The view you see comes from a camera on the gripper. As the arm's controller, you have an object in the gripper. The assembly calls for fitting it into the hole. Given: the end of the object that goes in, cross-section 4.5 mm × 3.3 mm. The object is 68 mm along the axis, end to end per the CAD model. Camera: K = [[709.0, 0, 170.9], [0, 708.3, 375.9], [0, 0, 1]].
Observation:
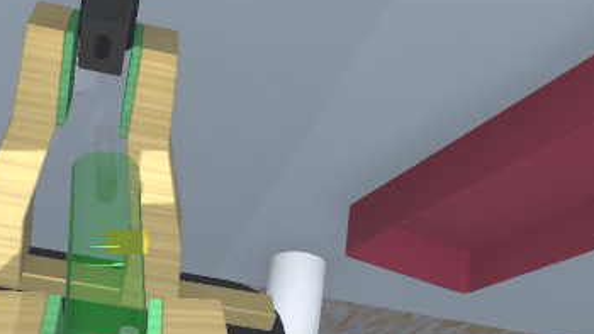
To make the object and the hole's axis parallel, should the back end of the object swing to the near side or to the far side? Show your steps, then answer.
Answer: Tip at x=106, y=131
30 mm back along its center line: x=106, y=252
If it were straight, that would be at x=89, y=232
The difference has a component of 17.9 px to the far side
At about 5.22 px/mm, that's 17.9 / 5.22 = 3.4 mm
Its back end leans asin(3.4 / 30) = 7° that way, so its tip points to the near side
Answer: Near side

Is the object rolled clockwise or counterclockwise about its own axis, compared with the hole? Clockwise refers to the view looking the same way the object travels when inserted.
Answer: Counterclockwise

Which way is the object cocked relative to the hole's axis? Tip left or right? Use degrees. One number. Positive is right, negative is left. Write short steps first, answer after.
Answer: Tip at x=106, y=131
30 mm back along its center line: x=106, y=252
If it were straight, that would be at x=89, y=232
The difference has a component of 19.8 px right
At about 6.58 px/mm, that's 19.8 / 6.58 = 3.0 mm
Its back end leans asin(3.0 / 30) = 6° that way, so its tip points left
Answer: -6

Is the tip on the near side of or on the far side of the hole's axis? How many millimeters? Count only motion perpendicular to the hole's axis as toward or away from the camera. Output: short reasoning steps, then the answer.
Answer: Tip at x=106, y=131, hole at x=102, y=47
Gap along the axis ≈ 28.4 mm
Pushed straight in, it lands at x=117, y=61
Its miss has a component of 10.1 px to the far side
Scale that way ≈ 4.84 px/mm
Offset = 10.1 / 4.84 = 2.1 mm
Answer: Far side, 2.1 mm

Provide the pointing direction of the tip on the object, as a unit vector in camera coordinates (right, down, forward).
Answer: [-0.05, -0.82, 0.56]

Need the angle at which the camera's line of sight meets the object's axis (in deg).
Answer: 37°

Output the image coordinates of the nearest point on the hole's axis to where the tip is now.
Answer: x=88, y=116
